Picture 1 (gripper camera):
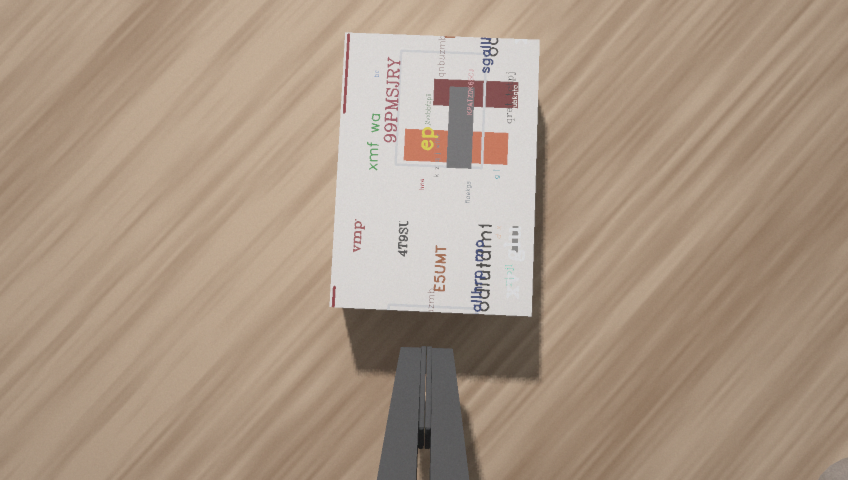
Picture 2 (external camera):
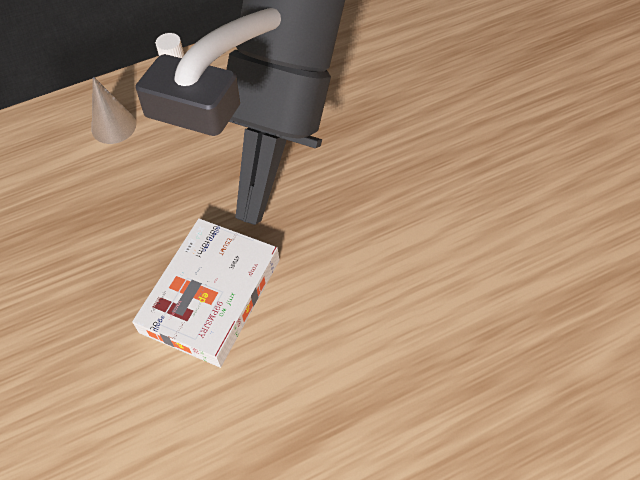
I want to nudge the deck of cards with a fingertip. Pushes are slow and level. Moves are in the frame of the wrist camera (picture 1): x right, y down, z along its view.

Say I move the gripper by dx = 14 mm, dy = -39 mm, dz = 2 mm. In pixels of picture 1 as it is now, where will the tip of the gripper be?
[465, 246]

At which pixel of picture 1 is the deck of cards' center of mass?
[435, 176]

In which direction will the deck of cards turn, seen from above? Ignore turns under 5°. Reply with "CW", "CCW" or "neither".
CCW
